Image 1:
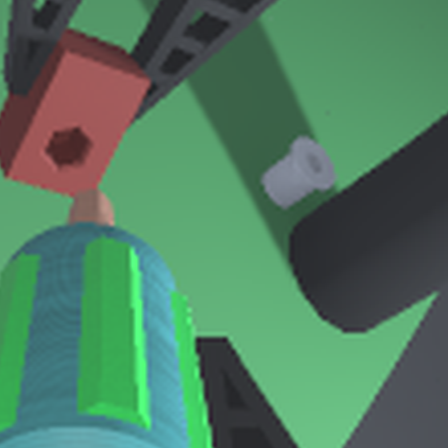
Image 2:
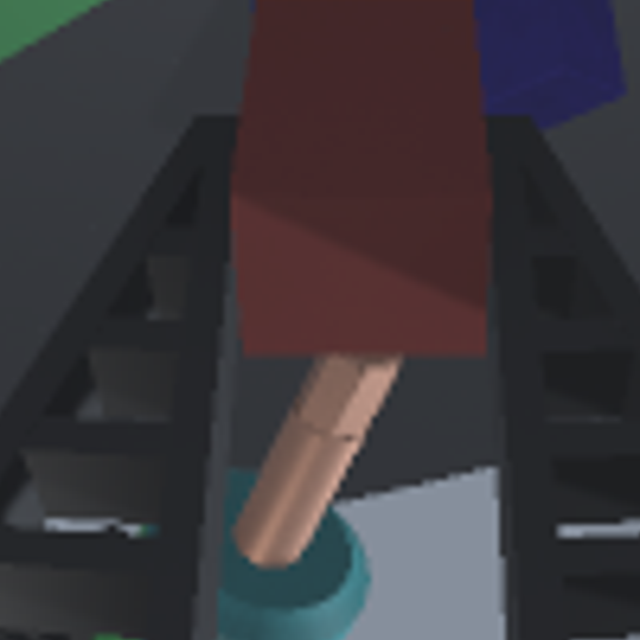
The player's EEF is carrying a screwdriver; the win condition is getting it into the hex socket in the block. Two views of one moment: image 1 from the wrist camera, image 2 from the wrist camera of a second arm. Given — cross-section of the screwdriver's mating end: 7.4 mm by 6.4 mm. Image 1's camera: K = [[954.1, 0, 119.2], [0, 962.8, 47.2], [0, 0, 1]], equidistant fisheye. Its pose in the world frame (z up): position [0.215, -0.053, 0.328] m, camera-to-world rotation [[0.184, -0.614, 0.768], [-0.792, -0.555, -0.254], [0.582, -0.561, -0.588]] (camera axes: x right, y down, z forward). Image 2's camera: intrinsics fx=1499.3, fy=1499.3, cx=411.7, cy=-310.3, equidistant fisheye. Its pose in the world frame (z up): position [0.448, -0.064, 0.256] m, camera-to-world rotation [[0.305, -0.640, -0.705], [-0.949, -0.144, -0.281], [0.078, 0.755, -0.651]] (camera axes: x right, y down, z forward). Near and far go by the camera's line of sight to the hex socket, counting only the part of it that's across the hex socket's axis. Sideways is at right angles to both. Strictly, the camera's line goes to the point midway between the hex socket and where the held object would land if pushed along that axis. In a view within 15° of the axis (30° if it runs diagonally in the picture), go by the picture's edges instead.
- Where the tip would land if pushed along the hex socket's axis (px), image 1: [64, 156]

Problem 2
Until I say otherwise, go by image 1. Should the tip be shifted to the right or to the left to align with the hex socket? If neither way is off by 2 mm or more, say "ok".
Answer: ok
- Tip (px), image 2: [366, 342]
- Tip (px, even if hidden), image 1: [90, 206]

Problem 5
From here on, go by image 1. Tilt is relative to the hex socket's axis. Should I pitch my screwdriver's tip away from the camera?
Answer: No.

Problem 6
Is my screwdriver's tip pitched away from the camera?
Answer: Yes.
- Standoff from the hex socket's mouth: 17.5 mm
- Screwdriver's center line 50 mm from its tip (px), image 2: [220, 630]
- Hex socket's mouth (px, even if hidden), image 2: [363, 211]
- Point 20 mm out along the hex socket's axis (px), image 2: [366, 373]
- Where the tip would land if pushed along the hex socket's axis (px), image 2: [363, 199]
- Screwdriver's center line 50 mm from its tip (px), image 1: [84, 367]
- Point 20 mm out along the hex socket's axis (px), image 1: [98, 206]
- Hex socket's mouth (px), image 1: [67, 149]
